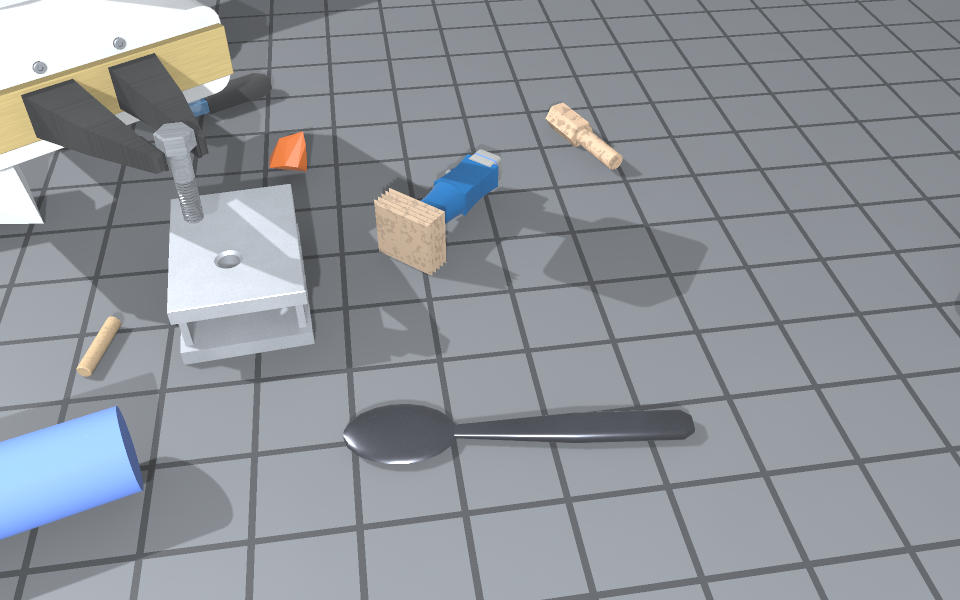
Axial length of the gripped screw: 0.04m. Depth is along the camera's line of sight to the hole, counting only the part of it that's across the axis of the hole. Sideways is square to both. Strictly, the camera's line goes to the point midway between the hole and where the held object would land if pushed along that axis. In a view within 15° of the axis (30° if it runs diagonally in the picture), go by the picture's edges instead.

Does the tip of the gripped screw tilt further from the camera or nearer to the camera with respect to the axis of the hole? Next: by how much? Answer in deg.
nearer, 2°

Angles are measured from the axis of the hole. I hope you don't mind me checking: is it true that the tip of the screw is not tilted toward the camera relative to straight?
No

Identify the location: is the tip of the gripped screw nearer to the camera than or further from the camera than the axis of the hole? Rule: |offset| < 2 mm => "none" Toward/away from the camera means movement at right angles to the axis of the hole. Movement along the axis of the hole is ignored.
further

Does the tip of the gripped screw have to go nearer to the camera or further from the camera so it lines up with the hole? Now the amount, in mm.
nearer, 11 mm

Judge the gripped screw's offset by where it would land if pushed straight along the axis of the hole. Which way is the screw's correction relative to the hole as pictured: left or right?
Right

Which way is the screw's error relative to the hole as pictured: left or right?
Left
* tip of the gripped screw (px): [194, 218]
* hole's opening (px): [228, 259]
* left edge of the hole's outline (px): [217, 261]
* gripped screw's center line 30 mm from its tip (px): [178, 152]
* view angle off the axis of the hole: 51°
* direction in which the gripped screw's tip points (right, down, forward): [-0.02, 0.76, 0.65]
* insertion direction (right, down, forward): [-0.01, 0.73, 0.69]

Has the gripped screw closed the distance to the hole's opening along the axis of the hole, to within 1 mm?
no
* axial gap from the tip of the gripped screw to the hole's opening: 16 mm
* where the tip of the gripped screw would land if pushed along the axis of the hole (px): [202, 248]
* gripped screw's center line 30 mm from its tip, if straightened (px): [176, 154]
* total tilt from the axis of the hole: 3°
